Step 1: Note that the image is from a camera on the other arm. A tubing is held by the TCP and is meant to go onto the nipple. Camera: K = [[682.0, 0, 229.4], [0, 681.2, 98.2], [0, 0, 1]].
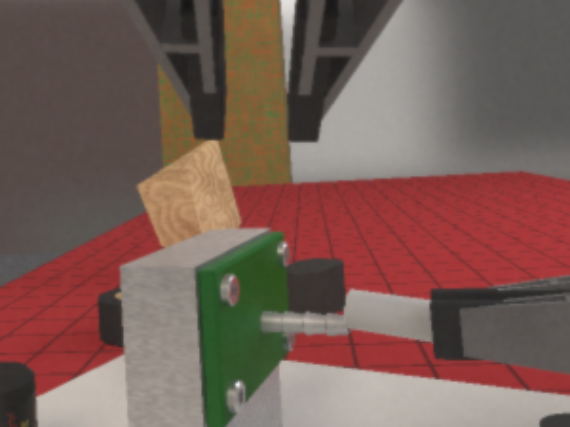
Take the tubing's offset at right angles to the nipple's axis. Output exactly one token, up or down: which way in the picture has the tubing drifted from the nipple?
up
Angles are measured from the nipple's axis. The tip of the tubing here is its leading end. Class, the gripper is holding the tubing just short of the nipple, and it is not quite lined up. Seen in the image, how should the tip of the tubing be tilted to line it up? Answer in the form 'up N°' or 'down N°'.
down 6.4°
